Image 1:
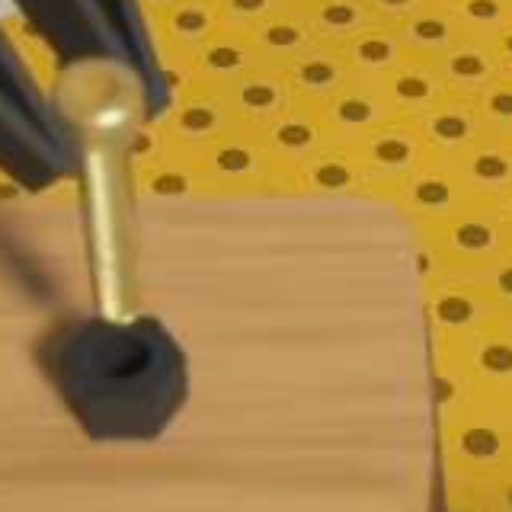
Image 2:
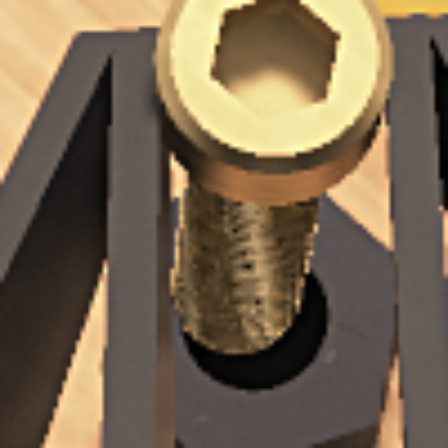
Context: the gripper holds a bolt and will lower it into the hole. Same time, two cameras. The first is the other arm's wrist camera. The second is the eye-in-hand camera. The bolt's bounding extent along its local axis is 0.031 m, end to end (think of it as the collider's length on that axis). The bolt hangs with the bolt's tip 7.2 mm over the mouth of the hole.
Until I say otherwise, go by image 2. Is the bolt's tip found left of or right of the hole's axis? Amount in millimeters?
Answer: left, 1 mm

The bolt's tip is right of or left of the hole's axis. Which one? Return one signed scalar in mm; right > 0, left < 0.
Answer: -1

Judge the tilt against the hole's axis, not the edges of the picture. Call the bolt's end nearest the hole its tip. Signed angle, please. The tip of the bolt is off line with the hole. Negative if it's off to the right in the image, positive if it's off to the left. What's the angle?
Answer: 4.1°

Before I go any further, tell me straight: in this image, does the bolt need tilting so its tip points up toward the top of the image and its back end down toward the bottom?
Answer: Yes

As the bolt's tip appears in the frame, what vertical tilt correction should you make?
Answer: Tip tilted up

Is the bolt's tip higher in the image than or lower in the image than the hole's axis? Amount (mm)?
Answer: 0 mm
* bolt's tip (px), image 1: [119, 303]
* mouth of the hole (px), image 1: [121, 356]
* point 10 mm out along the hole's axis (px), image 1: [115, 287]
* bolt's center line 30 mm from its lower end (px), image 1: [96, 95]
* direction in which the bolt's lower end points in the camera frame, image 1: [-0.09, 0.61, 0.78]
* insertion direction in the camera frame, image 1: [-0.07, 0.70, 0.71]
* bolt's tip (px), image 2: [235, 293]
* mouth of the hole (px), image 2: [254, 317]
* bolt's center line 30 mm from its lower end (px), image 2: [273, 64]
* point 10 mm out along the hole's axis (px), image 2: [246, 275]
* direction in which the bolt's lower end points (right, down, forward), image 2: [-0.12, 0.37, 0.92]
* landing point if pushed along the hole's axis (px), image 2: [241, 322]
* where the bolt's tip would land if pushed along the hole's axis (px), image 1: [124, 352]
